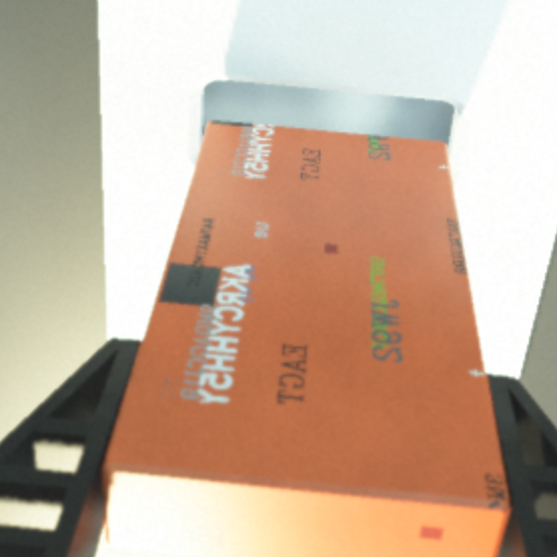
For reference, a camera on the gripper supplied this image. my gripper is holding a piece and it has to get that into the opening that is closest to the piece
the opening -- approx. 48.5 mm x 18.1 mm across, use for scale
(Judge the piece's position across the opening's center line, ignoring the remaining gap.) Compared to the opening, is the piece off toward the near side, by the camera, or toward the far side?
Toward the far side, 1.7 mm.
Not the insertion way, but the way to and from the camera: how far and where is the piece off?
1.7 mm too far from the camera
